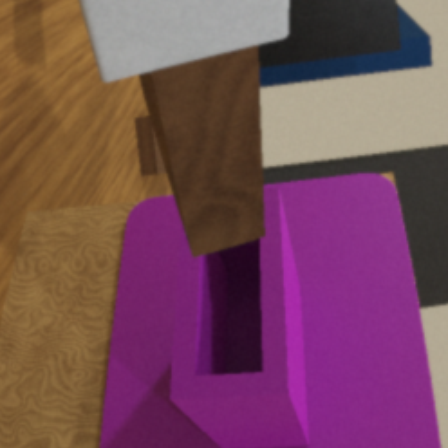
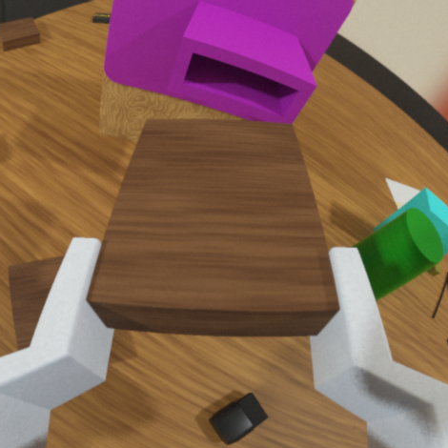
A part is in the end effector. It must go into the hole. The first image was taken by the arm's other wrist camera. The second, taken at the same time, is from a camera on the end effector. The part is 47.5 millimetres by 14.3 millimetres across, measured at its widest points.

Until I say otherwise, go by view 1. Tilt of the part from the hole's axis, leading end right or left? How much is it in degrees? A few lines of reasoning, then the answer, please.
Leading end at (196, 158)
20 mm back along its center line: (185, 88)
If it were straight, that would be at (172, 90)
The difference has a component of 12.6 px right
At about 5.28 px/mm, that's 12.6 / 5.28 = 2.4 mm
Its tail end leans asin(2.4 / 20) = 7° that way, so its leading end points left
So: 7 degrees left
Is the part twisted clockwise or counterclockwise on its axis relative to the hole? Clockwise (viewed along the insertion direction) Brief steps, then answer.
Across its leading end, its midline runs from (164, 166) to (228, 149)
Matched to the hole, that would run from (163, 159) to (230, 156)
So it's rolled about 18° counterclockwise
So: Counterclockwise
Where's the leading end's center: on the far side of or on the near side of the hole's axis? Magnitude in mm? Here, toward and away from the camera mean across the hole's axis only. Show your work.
View 1: leading end at (196, 158), hole at (229, 285)
View 2: leading end at (219, 137), hole at (241, 85)
Let g be the gap along the axis, d the offset away from view 1's camera, and s the offset to the right in view 1
s ≈ 3.9 mm
In view 1 it looks 27.5 mm out along the axis: 0.5 g + 0.87 d - 0.02 s = 27.5
In view 2 it looks -7.3 mm across the axis (right is positive): -1.0 d + 0.04 s = -7.3
Solving: g = 42.2 mm, d = 7.5 mm
So: 7.5 mm to the far side
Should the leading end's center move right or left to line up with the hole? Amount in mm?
3.9 mm left
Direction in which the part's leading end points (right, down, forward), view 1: [0.05, 0.68, 0.73]
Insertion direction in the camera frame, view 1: [0.18, 0.67, 0.72]
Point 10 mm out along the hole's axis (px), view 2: (241, 97)
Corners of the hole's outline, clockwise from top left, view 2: (192, 52), (299, 90), (282, 117), (182, 83)
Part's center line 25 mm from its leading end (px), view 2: (217, 187)
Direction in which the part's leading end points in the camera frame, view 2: [0.03, -0.77, 0.64]
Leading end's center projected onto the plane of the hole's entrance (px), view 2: (224, 77)
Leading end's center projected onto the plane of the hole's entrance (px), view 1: (234, 257)
